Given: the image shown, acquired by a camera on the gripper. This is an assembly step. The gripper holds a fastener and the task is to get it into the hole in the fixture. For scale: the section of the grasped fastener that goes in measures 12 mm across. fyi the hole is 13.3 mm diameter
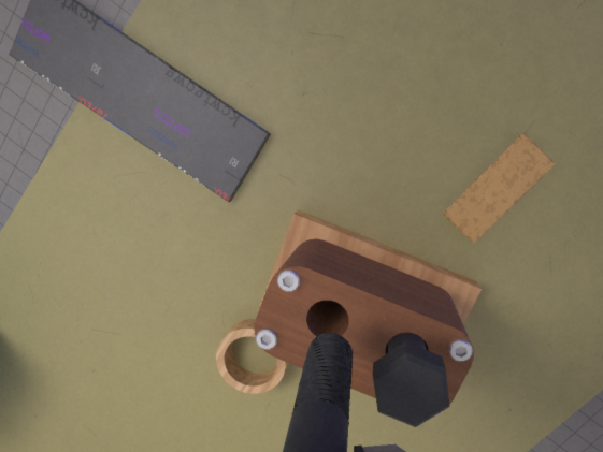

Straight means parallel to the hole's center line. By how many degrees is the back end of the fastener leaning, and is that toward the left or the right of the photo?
2°, toward the right.
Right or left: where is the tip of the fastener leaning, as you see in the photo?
left
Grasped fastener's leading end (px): x=330, y=352
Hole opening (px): x=327, y=320
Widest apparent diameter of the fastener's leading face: 44 px
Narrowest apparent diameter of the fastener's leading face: 39 px
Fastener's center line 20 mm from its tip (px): x=324, y=392
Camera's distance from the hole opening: 15.0 cm
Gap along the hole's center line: 22.7 mm
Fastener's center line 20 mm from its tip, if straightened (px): x=320, y=389
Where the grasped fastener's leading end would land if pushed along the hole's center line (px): x=338, y=321
